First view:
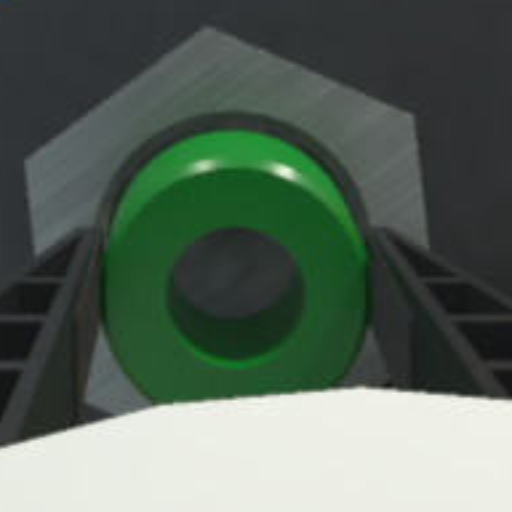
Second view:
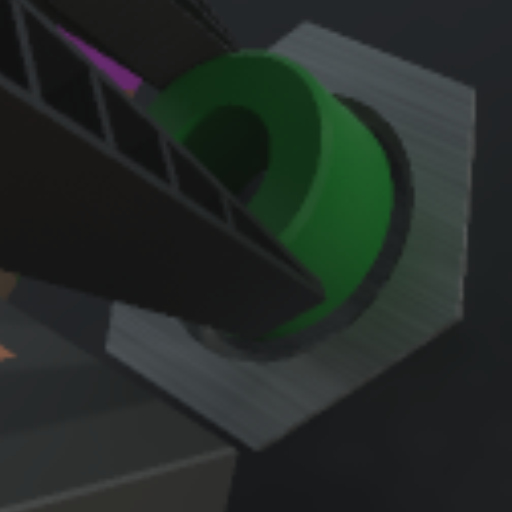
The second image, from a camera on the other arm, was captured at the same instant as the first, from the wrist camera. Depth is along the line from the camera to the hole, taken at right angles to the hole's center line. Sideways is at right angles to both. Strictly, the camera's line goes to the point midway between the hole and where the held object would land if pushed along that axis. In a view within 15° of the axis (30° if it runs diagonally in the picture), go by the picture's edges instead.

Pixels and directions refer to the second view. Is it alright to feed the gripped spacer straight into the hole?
Yes. It's lined up and straight, so push it straight in.
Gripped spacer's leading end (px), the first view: [232, 254]
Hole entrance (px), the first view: [232, 252]
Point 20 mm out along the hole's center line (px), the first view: [236, 302]
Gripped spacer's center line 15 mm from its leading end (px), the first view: [234, 291]
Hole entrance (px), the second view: [284, 224]
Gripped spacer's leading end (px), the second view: [279, 220]
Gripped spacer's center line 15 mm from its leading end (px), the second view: [221, 173]
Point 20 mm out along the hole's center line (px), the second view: [205, 161]
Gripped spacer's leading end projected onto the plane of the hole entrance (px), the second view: [284, 224]
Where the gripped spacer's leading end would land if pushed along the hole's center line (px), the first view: [232, 252]
